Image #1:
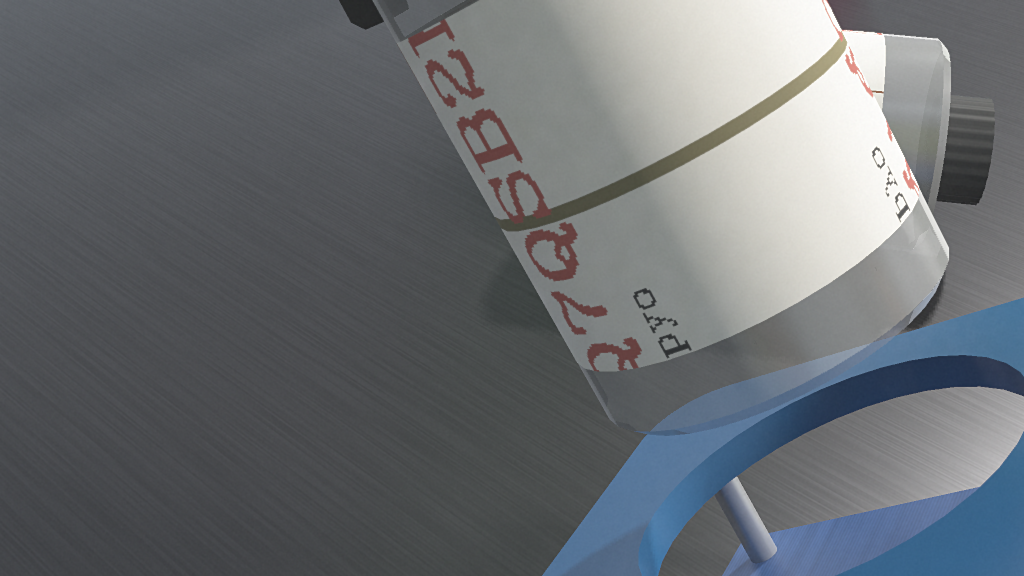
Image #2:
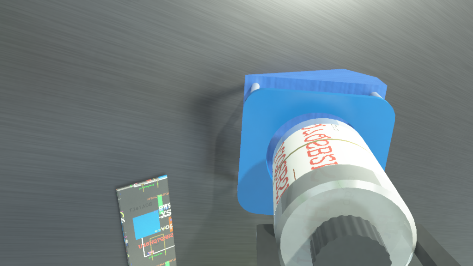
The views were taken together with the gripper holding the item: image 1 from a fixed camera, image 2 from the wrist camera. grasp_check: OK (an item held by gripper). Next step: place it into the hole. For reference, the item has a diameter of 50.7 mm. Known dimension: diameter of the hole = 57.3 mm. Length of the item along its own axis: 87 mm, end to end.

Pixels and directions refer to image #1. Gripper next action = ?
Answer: Move the item 2.8 mm left and 5.5 mm closer to the camera. Then slide it straight in.
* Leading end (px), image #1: [778, 338]
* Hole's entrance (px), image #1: [825, 470]
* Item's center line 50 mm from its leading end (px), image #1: [604, 12]
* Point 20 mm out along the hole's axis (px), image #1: [758, 345]
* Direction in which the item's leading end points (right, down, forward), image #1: [0.48, 0.85, 0.20]
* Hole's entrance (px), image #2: [315, 159]
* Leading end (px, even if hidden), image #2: [319, 161]
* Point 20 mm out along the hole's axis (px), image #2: [319, 174]
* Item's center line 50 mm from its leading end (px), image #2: [334, 210]
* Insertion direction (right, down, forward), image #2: [0.08, -0.33, 0.94]
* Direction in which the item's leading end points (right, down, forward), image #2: [0.07, -0.33, 0.94]
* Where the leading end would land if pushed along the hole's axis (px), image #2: [315, 149]
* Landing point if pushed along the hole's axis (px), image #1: [836, 447]
